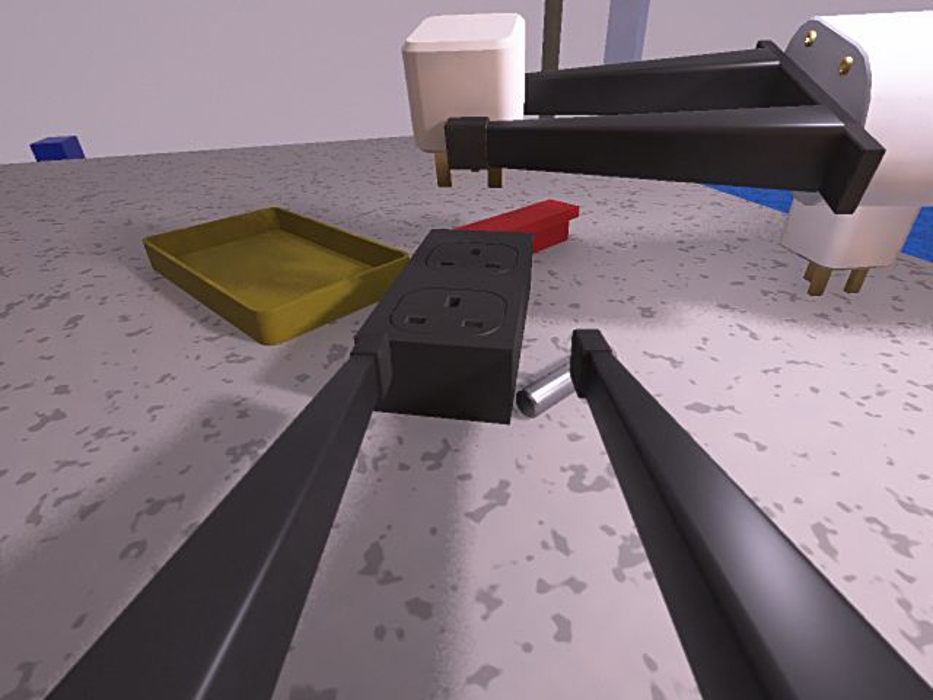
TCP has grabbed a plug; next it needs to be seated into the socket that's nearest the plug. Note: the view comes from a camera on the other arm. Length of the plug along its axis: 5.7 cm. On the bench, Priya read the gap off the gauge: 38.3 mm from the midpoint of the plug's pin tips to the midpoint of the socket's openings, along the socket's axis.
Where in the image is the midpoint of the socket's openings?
[472, 256]

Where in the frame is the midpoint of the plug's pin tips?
[473, 175]

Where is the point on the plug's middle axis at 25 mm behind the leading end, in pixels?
[470, 117]

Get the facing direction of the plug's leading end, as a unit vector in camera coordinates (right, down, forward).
[0.07, 0.70, 0.71]

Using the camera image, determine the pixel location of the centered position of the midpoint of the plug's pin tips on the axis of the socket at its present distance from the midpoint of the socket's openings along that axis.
[471, 175]

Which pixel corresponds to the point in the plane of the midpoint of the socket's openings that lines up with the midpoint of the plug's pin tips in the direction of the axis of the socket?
[474, 256]

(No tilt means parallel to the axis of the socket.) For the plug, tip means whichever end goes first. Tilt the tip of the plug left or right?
Left

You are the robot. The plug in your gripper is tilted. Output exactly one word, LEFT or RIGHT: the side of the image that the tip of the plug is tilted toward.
RIGHT

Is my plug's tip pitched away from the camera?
Yes.
